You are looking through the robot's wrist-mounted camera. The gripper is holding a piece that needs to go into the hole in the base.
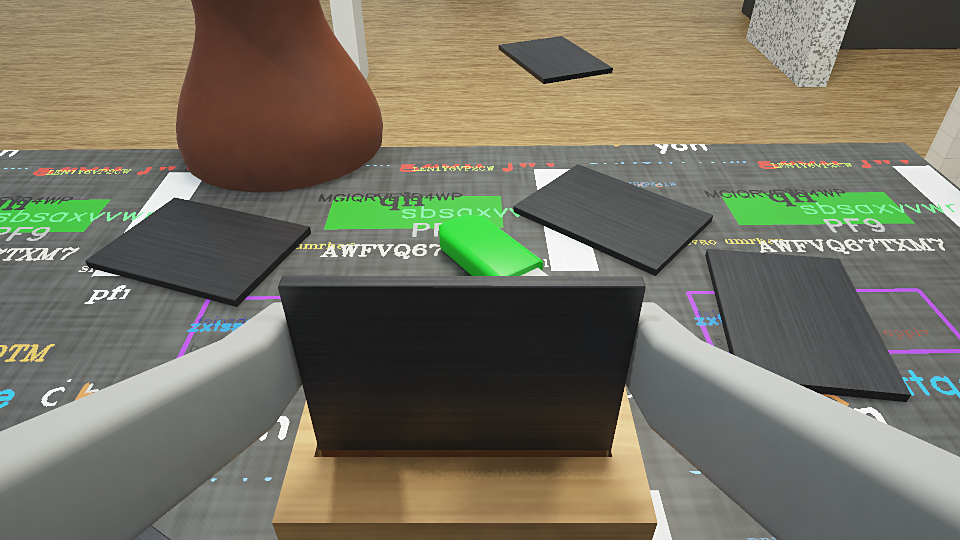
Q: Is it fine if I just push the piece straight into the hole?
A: Yes. It's lined up and straight, so push it straight in.
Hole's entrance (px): (463, 448)
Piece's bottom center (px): (465, 444)
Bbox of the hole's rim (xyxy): [314, 439, 612, 456]
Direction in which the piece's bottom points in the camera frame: [0.00, 0.79, 0.61]
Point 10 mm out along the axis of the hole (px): (462, 418)
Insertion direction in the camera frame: [0.00, 0.79, 0.61]
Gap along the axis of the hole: 1 mm
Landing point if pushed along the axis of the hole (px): (465, 448)
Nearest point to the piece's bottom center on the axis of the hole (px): (463, 443)
